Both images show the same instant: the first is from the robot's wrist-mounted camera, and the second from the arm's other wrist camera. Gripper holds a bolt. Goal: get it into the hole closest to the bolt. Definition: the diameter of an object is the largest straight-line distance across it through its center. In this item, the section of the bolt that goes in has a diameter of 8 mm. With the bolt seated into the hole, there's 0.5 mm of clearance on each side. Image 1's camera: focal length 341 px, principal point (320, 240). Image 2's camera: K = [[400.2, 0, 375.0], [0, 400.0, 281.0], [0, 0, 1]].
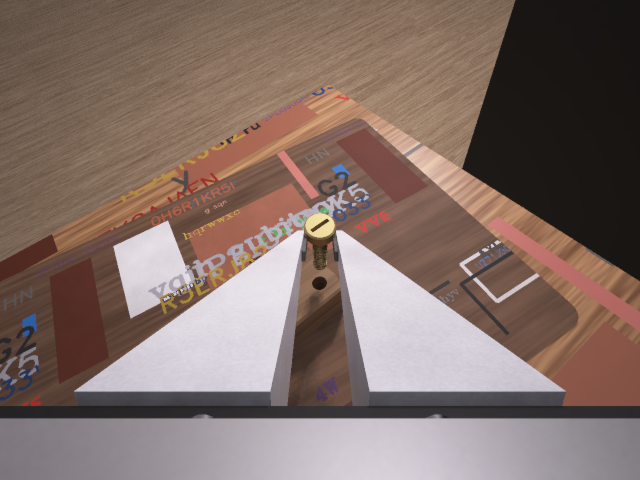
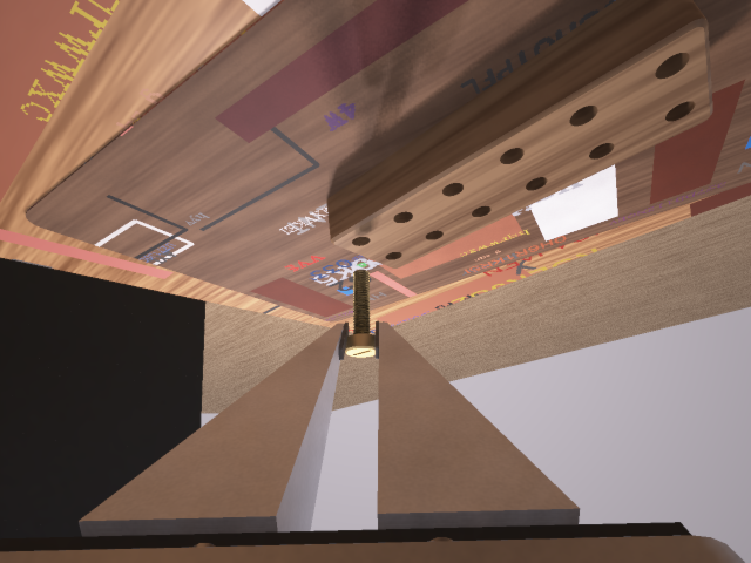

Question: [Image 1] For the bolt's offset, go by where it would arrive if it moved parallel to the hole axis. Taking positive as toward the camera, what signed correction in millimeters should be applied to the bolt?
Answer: +4 mm
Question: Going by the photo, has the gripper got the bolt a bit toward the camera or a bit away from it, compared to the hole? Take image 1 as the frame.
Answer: A bit away from the camera, 4 mm.
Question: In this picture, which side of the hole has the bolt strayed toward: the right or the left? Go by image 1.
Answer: It has strayed toward the right.
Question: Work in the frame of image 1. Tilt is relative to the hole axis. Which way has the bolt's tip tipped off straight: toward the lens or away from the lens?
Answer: Away from the lens, by 4°.
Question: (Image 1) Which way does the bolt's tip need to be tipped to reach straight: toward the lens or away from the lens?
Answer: Toward the lens, by 4°.
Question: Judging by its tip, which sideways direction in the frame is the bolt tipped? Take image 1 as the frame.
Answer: Left
